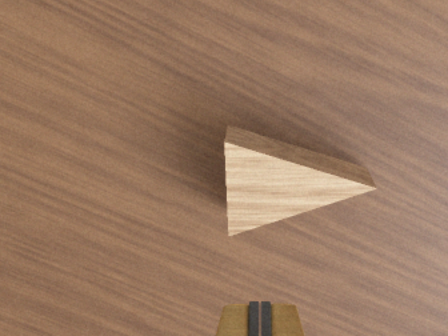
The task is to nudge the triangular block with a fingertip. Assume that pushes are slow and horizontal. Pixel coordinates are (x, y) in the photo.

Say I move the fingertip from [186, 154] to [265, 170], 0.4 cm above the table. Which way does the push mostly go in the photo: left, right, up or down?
right

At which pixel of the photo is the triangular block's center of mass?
[276, 179]

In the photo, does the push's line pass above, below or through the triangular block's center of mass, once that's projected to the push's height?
Through it

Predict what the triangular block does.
It slides along with almost no turn.
